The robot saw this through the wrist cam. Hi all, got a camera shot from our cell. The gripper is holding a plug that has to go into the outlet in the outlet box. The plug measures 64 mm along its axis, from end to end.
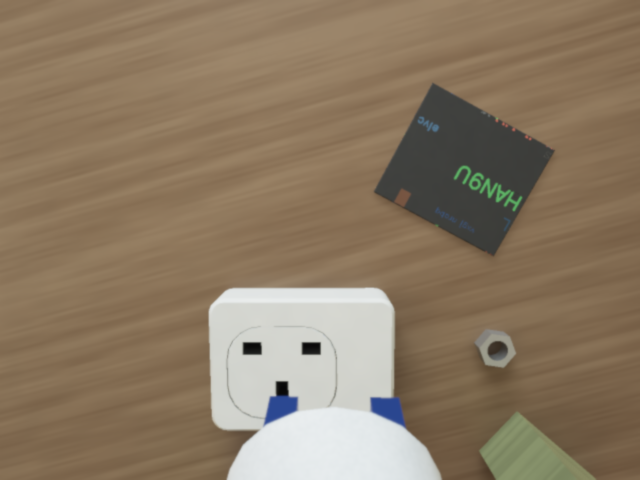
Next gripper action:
Tilt the plug's back end 10.7° towards the camera, pivoting on its tip. Shift the plug 16.7 mm left and 13.6 mm away from the camera. Then guide it straight in.
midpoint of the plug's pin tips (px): (334, 438)
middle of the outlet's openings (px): (281, 373)
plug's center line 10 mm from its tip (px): (334, 472)
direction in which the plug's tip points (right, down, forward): [0.03, -0.29, 0.96]
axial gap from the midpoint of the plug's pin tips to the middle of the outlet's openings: 66.8 mm
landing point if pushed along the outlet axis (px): (330, 343)
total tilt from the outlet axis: 10.7°
